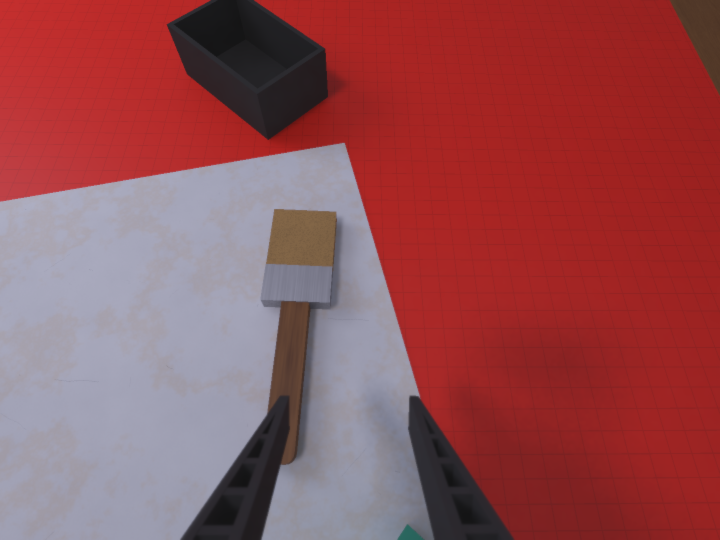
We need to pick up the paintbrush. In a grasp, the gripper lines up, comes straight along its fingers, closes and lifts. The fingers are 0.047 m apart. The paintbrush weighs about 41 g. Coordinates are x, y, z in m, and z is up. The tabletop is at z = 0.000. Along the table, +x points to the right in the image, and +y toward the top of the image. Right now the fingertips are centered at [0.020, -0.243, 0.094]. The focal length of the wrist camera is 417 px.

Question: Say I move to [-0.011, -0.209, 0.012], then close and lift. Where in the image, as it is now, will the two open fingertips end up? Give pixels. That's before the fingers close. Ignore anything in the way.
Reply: [260, 370] and [338, 370]

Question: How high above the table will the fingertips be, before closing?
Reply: 0.012 m

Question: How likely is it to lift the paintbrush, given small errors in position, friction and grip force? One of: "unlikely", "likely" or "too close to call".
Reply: likely

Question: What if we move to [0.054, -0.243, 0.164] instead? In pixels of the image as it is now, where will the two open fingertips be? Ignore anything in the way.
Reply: [393, 377] and [584, 378]

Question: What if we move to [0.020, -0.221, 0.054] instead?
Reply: [302, 375] and [396, 375]

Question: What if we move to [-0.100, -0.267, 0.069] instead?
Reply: [3, 478] and [118, 478]

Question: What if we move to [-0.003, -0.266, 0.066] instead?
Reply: [239, 474] and [349, 474]
